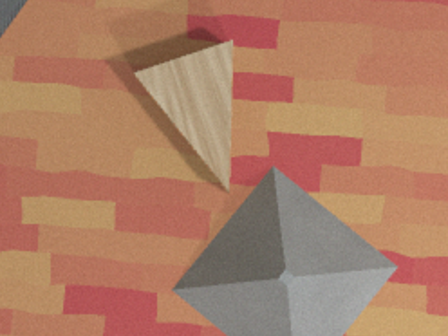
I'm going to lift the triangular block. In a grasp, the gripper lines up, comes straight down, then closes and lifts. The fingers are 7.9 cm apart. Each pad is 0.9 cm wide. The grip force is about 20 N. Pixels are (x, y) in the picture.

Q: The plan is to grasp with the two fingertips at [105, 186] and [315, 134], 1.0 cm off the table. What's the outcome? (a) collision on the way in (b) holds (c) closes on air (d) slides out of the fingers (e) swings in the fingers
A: b
